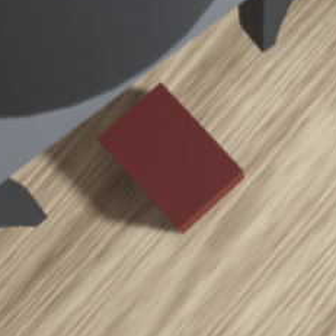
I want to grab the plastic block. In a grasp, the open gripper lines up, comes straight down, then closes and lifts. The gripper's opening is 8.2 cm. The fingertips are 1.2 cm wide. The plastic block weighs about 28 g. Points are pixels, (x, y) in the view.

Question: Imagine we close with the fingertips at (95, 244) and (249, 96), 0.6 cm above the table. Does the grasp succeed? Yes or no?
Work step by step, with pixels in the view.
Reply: Way in: clear.
The fingers overlap it by 1.5 cm from their tips.
Width at the pads: 3.2 cm
Once gripped, the pads press on it head-on.
Weight: about 28 g
Center of mass: (171, 159), 0.2 cm horizontally from the middle of where it's gripped
The pads can hold that.
Answer: Yes
